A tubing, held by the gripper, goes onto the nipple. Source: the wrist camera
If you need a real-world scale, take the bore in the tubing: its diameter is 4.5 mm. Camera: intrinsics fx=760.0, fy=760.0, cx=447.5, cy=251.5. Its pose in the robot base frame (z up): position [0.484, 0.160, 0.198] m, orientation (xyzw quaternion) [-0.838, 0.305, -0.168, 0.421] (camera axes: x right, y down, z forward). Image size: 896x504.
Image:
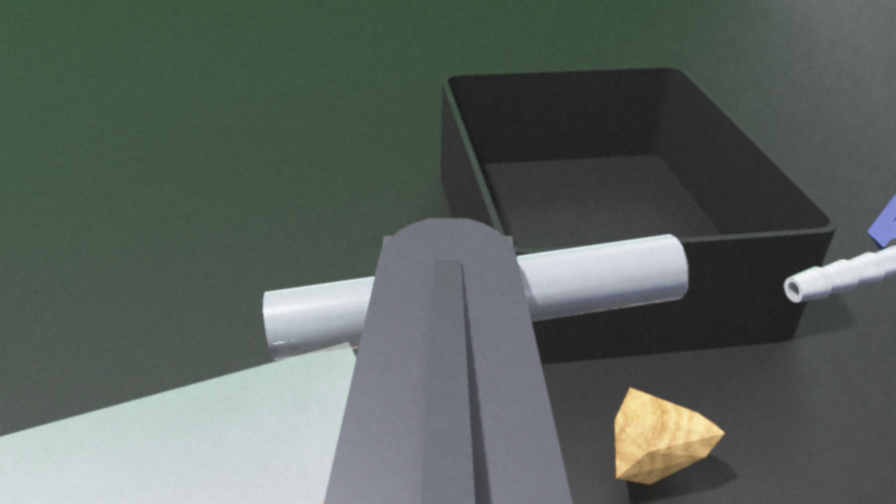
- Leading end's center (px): [675, 266]
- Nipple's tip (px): [793, 289]
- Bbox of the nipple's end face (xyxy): [784, 277, 802, 302]
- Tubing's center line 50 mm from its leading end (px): [287, 323]
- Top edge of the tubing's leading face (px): [669, 234]
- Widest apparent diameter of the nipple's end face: 26 px
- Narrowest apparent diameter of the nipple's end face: 16 px
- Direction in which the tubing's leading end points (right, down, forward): [0.99, -0.14, 0.09]
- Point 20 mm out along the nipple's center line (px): [653, 328]
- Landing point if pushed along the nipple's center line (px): [754, 246]
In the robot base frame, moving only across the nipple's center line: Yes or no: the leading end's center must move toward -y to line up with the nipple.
Yes
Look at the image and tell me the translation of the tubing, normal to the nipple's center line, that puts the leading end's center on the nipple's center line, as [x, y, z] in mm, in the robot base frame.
[-3.0, -7.6, -1.2]
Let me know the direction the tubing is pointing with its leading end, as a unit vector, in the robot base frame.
[0.85, -0.52, 0.08]
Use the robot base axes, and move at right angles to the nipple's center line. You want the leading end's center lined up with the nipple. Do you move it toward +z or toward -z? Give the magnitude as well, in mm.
-z, 1.2 mm
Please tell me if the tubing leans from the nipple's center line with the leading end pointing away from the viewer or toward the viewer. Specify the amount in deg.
Toward, 8°
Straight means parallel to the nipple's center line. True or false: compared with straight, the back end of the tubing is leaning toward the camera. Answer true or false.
false
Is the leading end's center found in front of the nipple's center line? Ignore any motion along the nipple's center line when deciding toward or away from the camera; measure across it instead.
No
